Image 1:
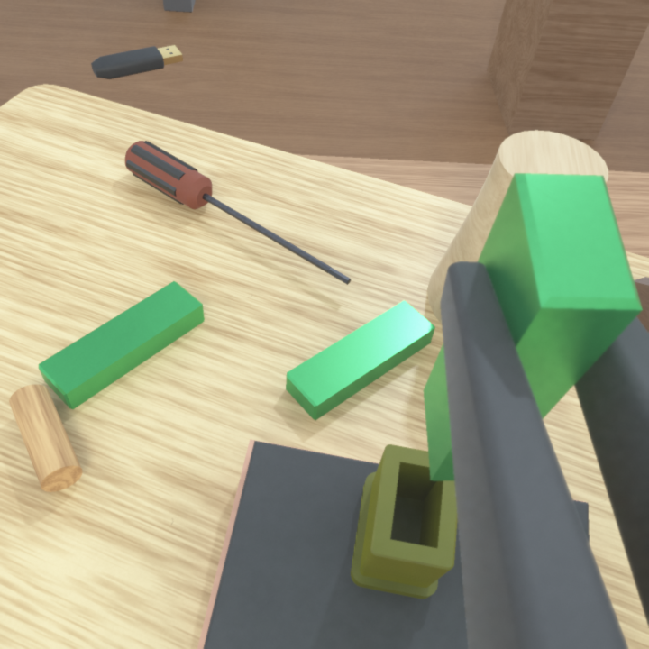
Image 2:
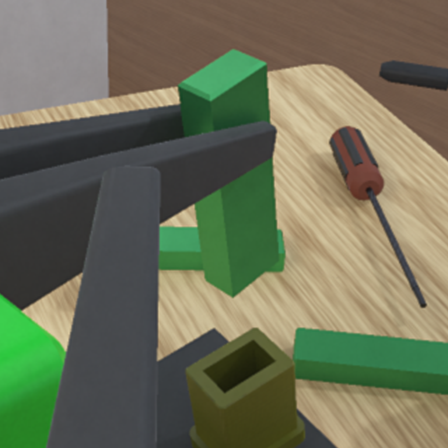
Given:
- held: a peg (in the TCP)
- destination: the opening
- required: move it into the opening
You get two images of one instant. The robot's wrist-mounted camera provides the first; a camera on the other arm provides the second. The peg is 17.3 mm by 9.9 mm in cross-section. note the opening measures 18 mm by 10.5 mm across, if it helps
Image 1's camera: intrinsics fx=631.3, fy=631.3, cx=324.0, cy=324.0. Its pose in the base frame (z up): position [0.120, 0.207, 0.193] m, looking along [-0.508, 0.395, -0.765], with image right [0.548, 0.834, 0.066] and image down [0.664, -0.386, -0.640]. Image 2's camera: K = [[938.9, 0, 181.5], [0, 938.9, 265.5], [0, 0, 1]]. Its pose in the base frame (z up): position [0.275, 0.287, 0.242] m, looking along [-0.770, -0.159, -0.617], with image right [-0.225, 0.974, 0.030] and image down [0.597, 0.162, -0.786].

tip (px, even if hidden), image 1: (452, 435)
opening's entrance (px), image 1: (418, 503)
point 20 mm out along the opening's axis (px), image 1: (434, 478)
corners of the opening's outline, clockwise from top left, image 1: (399, 461), (444, 469), (437, 548), (390, 539)
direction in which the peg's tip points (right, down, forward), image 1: [-0.04, 0.50, 0.87]
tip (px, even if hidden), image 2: (242, 272)
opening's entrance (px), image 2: (239, 365)
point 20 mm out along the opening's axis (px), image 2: (233, 317)
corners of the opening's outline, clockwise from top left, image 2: (202, 370), (253, 339), (276, 361), (224, 393)
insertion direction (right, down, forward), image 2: [0.12, 0.72, 0.69]
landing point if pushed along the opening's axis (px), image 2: (251, 359)
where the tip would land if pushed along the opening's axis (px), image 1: (421, 486)
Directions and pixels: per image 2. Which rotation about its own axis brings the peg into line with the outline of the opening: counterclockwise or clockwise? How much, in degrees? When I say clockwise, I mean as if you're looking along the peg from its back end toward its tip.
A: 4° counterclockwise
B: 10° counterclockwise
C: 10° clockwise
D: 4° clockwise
C
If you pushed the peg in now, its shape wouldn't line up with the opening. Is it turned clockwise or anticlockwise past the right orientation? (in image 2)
It's turned anticlockwise past it.
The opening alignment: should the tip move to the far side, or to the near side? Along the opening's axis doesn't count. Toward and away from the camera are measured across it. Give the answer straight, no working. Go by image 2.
near side
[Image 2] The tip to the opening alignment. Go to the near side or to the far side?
near side
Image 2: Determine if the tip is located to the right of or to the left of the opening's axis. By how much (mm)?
3.6 mm right
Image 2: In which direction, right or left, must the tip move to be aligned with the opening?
left
